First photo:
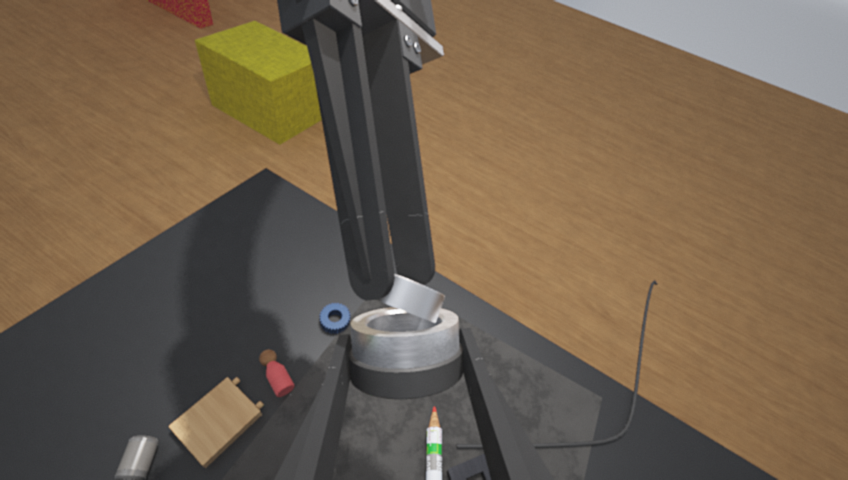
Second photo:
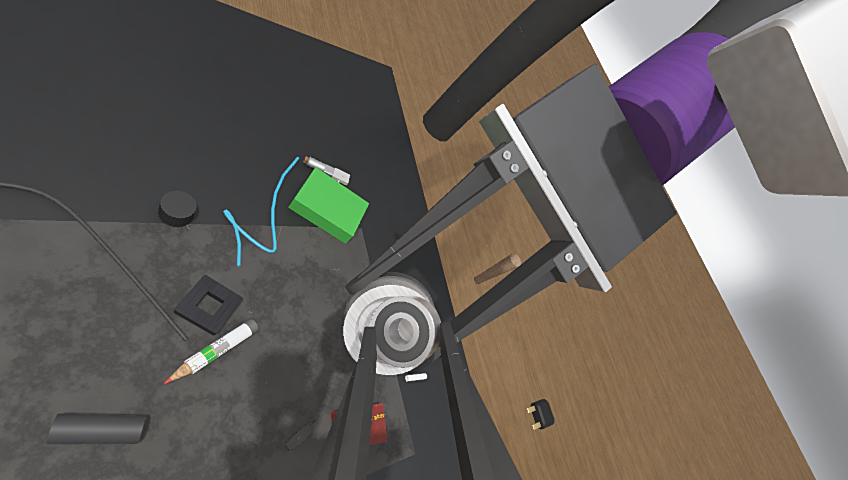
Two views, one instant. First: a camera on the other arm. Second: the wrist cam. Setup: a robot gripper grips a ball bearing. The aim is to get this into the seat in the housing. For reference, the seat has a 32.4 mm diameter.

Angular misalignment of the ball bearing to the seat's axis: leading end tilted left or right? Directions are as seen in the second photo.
right

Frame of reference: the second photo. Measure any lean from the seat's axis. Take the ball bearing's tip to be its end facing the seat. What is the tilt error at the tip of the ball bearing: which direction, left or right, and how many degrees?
Right, 22.5°

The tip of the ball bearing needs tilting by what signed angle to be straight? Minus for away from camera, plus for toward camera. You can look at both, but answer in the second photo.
+16.2°

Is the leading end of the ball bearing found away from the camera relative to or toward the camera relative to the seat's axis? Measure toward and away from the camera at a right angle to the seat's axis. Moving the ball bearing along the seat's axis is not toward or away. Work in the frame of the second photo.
toward

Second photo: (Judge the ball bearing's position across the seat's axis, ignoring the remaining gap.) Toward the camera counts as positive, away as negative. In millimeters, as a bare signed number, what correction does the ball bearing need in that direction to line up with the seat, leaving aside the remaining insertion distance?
-2.6

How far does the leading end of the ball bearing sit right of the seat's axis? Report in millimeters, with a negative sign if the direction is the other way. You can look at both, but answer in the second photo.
9.2

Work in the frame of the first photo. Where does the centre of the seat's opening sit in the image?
[404, 319]

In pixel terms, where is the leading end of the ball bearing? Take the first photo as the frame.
[399, 308]

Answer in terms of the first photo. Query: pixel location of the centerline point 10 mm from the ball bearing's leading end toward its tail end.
[408, 285]

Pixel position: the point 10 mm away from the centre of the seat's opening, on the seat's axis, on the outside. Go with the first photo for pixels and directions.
[403, 296]

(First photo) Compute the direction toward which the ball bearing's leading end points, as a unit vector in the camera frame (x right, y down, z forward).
[-0.36, 0.92, -0.16]

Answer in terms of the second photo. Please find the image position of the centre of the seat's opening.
[390, 330]

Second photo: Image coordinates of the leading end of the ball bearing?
[409, 328]

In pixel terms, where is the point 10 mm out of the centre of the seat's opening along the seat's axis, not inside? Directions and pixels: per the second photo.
[391, 338]

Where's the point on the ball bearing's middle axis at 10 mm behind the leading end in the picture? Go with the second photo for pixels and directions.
[402, 331]

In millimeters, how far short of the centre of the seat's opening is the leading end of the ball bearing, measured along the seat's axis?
7.4 mm

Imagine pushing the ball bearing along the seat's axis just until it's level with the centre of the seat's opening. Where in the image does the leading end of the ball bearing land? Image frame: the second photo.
[409, 323]

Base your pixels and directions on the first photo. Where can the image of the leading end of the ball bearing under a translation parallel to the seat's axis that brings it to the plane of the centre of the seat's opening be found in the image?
[399, 325]
